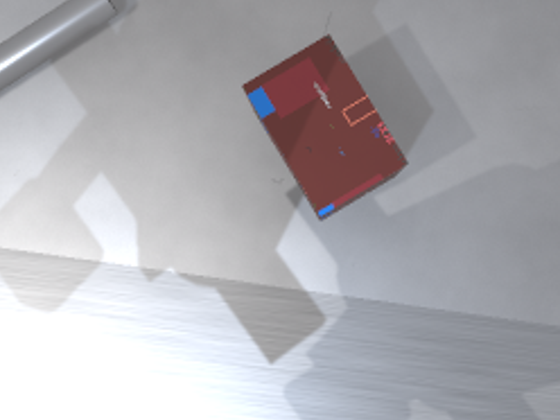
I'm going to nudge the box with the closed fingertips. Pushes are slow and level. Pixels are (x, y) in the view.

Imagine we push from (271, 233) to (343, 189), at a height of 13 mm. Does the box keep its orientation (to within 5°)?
No.

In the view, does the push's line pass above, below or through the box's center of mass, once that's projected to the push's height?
Below it

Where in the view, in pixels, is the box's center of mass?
(324, 135)

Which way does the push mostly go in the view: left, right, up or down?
right
